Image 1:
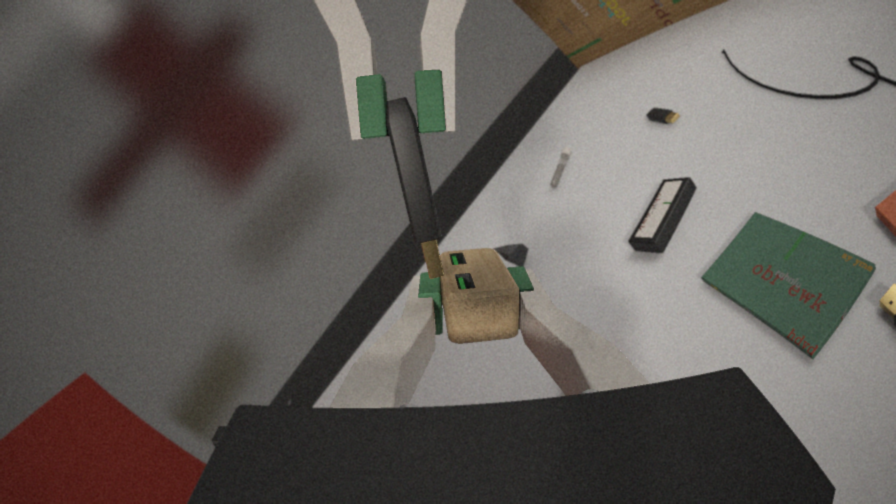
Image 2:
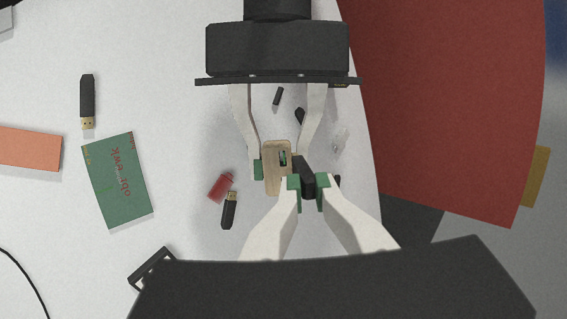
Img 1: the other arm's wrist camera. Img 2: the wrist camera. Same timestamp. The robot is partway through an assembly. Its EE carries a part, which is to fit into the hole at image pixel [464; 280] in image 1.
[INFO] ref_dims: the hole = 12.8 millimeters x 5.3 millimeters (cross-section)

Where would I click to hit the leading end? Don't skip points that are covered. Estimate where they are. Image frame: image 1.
[435, 270]
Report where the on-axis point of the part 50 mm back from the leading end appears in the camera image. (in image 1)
[399, 110]
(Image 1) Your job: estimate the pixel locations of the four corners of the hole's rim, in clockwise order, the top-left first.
[454, 274], [470, 272], [475, 288], [458, 289]
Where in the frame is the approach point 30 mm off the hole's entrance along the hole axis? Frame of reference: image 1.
[459, 186]
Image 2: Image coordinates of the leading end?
[294, 159]
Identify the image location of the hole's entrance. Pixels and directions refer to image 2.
[282, 158]
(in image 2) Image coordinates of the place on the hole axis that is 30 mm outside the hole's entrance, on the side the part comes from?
[282, 173]
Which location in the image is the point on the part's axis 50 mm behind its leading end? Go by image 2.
[309, 189]
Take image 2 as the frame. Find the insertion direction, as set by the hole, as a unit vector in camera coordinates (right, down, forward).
[0.03, -0.35, 0.94]
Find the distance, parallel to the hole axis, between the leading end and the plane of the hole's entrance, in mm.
4.2 mm
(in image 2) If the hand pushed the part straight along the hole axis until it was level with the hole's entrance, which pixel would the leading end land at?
[294, 158]
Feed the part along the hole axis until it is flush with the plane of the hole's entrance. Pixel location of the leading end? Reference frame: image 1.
[436, 283]
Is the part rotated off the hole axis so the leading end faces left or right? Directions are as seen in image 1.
right
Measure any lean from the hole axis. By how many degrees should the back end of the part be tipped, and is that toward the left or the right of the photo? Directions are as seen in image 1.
8°, toward the right.
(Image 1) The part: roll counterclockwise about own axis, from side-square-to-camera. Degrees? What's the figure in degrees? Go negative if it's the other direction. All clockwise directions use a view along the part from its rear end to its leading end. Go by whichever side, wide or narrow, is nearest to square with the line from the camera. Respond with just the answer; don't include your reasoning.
-1
